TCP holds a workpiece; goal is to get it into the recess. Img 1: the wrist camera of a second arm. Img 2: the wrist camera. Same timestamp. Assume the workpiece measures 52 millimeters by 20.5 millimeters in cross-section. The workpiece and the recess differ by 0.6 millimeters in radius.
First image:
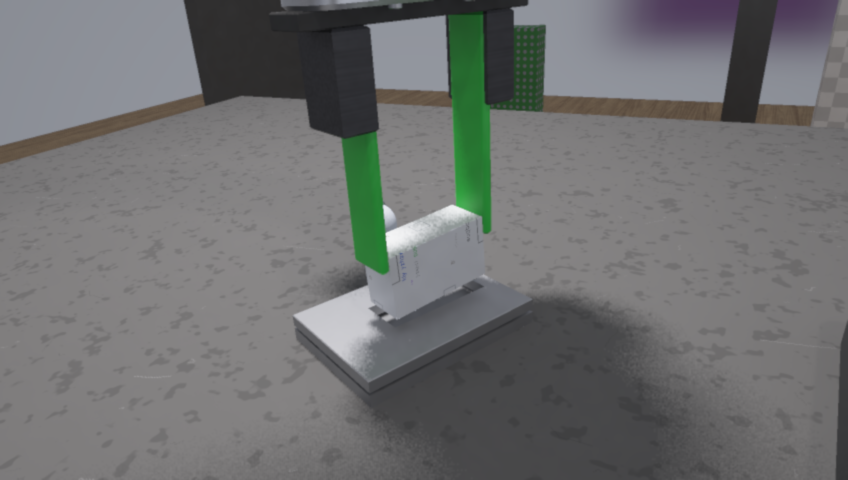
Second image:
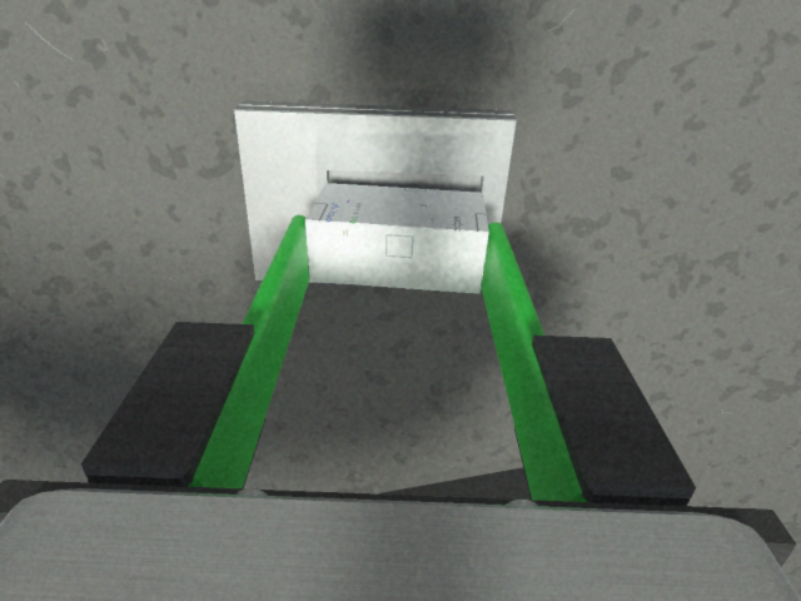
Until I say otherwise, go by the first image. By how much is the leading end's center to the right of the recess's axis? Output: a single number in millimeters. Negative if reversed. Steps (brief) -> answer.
Leading end at (429,287), recess at (427,297)
Gap along the axis ≈ 6.2 mm
Pushed straight in, it lands at (429,299)
Its miss has a component of 2.3 px to the right
Scale that way ≈ 2.12 px/mm
Offset = 2.3 / 2.12 = 1.1 mm
Answer: +1.1
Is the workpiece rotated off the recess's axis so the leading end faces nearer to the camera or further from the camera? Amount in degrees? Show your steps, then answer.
If it were straight, the workpiece would be seen about 61° from end-on
It's seen about 58° from end-on
Its tail end leans 61 - 58 = 3° nearer to the camera, so its leading end points further from the camera
Answer: further, 3°
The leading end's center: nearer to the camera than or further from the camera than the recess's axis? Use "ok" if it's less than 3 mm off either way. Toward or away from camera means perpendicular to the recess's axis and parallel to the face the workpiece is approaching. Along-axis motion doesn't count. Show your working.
The first image: leading end at (429,287), recess at (427,297)
The second image: leading end at (402,216), recess at (403,202)
Let g be the gap along the axis, d the offset away from the first image's camera, and s the offset to the right in the first image
s ≈ 1.1 mm
In the first image it looks 4.3 mm out along the axis: 0.86 g + 0.5 d = 4.3
In the second image it looks 4.4 mm out along the axis: 0.38 g - 0.72 d + 0.58 s = 4.4
Solving: g = 6.2 mm, d = -2.0 mm
Answer: ok
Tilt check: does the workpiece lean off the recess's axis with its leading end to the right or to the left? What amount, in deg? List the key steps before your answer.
Leading end at (429,287)
30 mm back along its center line: (422,230)
If it were straight, that would be at (426,228)
The difference has a component of 3.5 px to the left
At about 2.26 px/mm, that's 3.5 / 2.26 = 1.5 mm
Its tail end leans asin(1.5 / 30) = 3° that way, so its leading end points to the right
Answer: right, 3°
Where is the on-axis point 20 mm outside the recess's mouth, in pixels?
(425,259)
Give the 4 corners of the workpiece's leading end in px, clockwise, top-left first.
(371,302), (456,259), (485,273), (397,320)
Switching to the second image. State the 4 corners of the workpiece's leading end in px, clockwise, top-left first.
(326,182), (482,192), (475,248), (328,238)
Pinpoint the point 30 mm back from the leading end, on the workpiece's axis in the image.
(394,257)
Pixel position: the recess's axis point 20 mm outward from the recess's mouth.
(403,227)
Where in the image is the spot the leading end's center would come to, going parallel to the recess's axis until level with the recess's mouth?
(402,209)
